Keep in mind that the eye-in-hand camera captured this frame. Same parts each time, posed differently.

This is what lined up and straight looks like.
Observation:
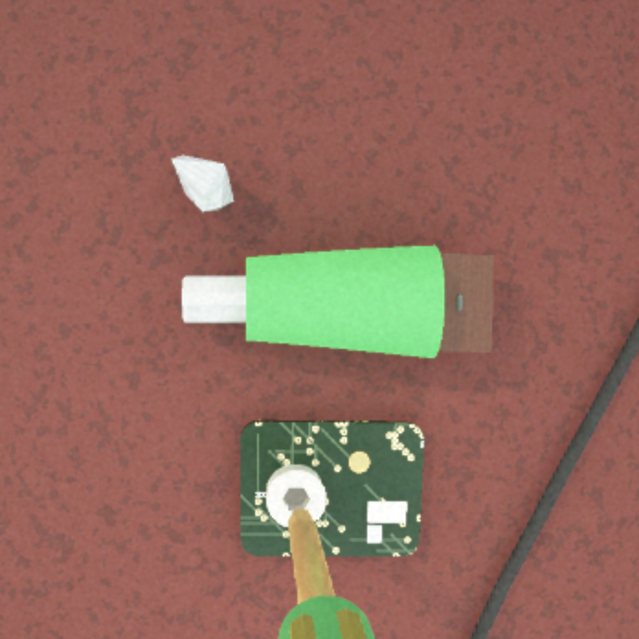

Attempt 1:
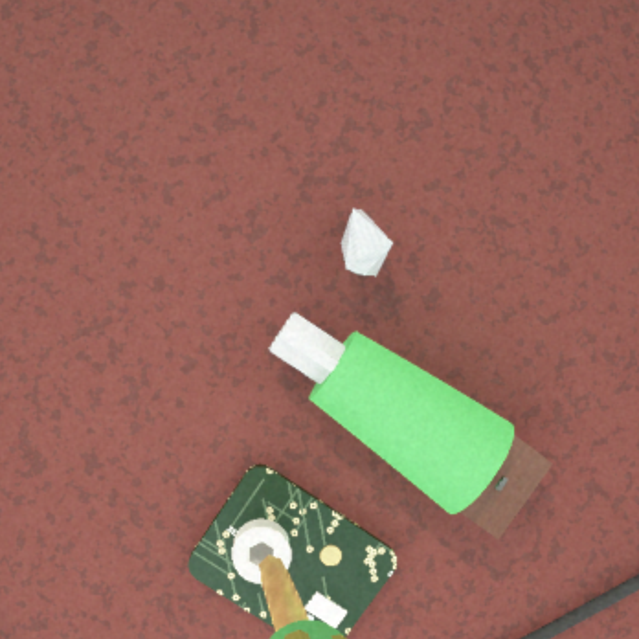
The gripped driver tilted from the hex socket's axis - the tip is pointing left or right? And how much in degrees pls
Left, 3°

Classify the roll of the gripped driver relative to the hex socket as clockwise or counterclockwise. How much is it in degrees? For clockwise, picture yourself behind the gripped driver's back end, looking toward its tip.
Counterclockwise, 18°

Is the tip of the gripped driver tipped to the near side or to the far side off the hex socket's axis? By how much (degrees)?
Far side, 6°
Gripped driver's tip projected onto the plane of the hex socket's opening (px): (269,540)

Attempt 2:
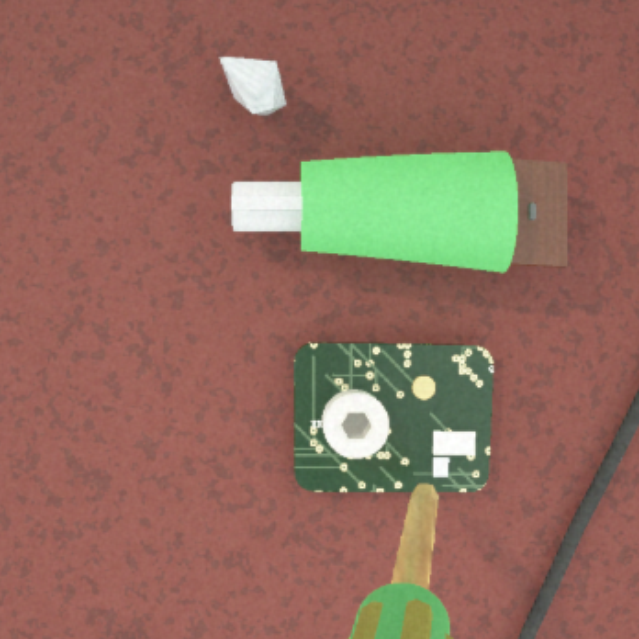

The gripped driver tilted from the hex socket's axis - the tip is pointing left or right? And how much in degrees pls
Right, 11°

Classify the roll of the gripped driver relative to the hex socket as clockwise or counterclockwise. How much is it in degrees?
0°

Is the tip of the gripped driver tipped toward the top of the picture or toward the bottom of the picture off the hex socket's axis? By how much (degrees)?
Up, 3°
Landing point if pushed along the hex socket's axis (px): (419,487)
